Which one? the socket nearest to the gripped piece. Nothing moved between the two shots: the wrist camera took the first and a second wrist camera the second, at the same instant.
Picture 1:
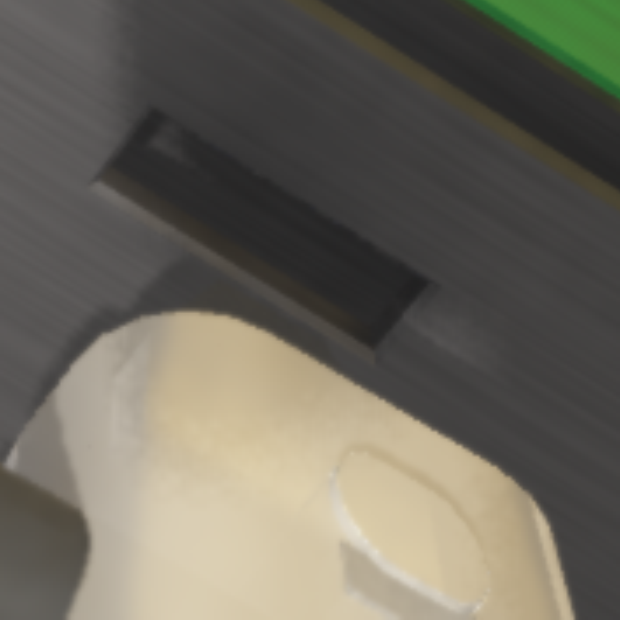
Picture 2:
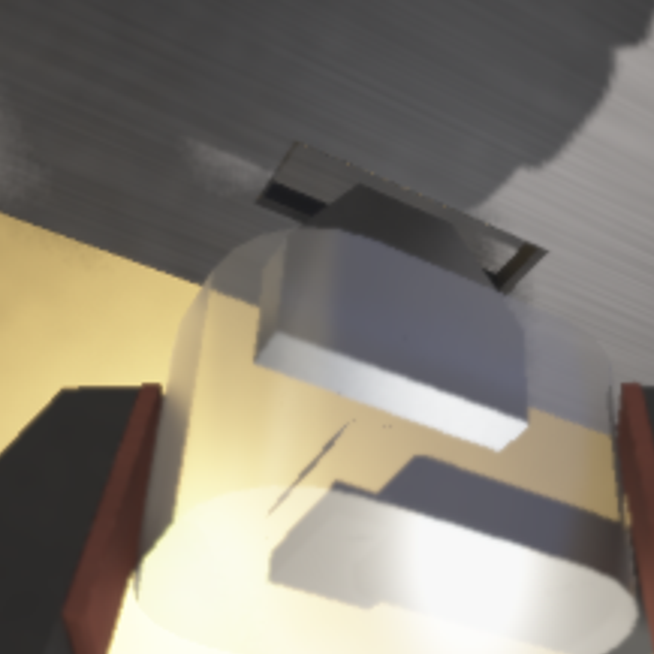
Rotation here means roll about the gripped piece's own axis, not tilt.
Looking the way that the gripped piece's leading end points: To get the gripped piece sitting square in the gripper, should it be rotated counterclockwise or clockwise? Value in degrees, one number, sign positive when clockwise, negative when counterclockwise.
-31

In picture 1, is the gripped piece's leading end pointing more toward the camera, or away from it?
Away
